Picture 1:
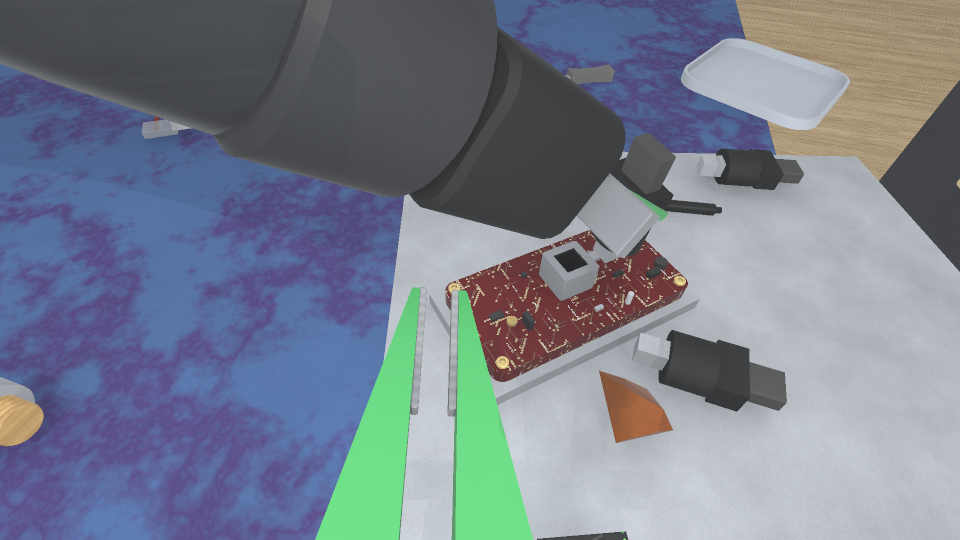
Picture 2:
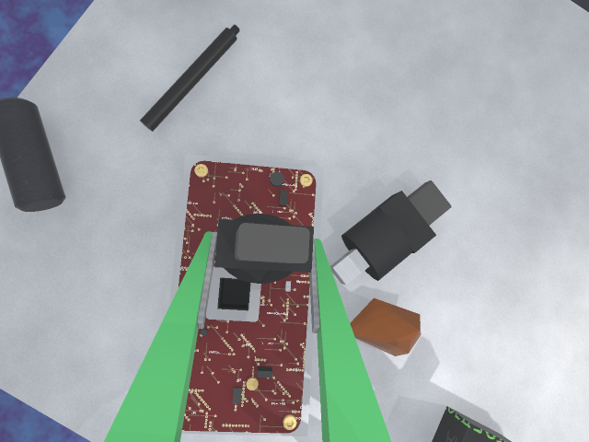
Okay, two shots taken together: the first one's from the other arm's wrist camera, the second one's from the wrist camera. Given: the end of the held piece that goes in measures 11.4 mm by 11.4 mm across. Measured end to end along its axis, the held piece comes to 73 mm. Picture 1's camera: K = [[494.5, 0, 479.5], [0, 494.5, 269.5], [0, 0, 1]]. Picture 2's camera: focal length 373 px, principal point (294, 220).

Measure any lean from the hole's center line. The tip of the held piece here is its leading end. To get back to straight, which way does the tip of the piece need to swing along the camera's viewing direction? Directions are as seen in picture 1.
Toward the camera
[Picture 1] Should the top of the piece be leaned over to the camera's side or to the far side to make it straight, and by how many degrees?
To the far side, 3 degrees.
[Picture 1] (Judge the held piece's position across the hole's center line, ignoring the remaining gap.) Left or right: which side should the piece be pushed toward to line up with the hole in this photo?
left
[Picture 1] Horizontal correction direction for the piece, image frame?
left
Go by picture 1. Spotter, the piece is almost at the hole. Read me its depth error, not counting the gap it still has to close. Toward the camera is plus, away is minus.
-11 mm
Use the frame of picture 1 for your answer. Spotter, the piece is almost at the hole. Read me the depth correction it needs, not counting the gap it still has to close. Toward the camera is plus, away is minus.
+11 mm
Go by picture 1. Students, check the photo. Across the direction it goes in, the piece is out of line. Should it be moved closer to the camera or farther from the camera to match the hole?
Closer
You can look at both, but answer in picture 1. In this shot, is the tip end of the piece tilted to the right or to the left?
It's tilted to the left.
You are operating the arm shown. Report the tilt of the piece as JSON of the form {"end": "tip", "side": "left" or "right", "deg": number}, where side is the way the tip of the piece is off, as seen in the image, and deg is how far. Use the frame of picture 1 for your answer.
{"end": "tip", "side": "left", "deg": 4}
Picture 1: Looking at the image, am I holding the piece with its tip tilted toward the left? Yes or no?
Yes
